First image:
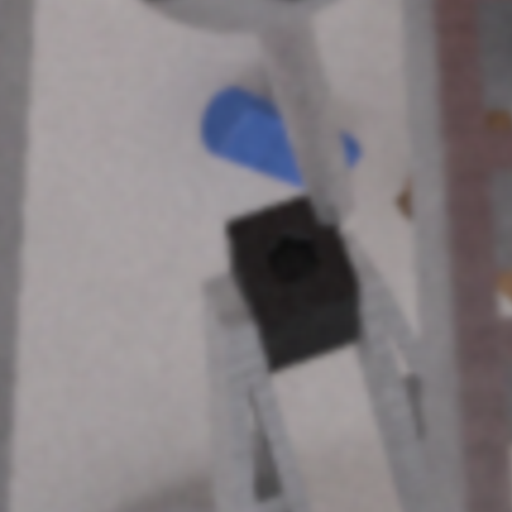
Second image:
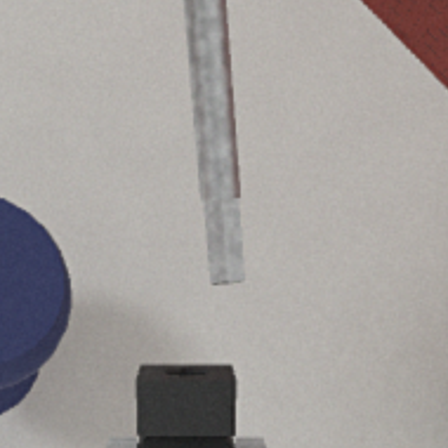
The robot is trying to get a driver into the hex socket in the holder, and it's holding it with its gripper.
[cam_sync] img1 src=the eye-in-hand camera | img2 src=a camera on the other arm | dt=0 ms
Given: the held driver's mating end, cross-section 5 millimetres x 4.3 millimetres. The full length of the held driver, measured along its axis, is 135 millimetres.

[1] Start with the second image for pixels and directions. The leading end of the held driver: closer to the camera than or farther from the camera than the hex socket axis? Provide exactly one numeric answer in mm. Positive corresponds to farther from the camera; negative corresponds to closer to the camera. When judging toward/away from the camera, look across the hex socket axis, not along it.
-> 0.6

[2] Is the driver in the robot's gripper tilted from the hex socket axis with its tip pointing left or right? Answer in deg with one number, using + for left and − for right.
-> -6

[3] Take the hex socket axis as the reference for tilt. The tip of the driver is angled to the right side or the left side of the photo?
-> It is angled to the right side.

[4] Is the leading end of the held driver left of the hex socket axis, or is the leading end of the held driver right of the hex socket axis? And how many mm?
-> Right, 5.2 mm

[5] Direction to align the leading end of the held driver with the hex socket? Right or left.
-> Left
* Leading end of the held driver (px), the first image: (334, 206)
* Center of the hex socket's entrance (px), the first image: (292, 256)
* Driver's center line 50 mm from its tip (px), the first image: (291, 55)
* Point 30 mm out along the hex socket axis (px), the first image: (290, 168)
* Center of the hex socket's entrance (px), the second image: (186, 371)
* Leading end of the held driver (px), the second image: (227, 282)
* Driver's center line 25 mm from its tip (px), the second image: (209, 65)
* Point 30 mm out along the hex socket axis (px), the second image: (186, 121)
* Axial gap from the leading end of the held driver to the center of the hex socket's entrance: 11.2 mm
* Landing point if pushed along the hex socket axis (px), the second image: (226, 371)
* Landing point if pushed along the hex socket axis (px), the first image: (333, 237)

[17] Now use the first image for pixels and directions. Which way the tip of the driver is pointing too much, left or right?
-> It points too much to the right.
